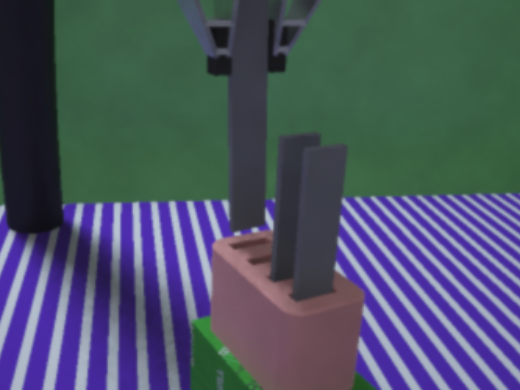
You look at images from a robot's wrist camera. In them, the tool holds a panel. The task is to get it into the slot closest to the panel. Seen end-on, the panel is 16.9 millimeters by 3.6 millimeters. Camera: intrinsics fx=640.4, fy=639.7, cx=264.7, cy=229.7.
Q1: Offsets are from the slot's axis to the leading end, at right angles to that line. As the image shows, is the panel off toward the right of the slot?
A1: No

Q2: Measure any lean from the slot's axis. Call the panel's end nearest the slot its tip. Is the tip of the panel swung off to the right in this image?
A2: Yes.

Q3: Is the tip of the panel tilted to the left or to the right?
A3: The tip is tilted to the right.

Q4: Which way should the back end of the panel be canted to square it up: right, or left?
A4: It should be canted right.
